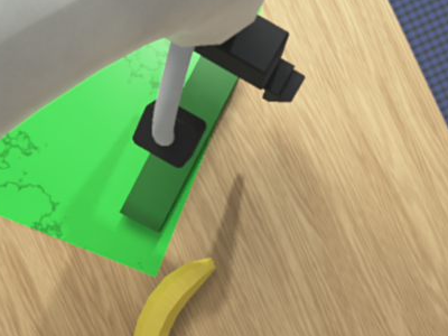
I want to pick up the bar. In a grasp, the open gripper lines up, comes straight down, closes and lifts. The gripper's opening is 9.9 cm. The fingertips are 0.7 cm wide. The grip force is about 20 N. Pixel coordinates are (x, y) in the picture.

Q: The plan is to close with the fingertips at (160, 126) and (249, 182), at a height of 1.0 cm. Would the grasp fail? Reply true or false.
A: false
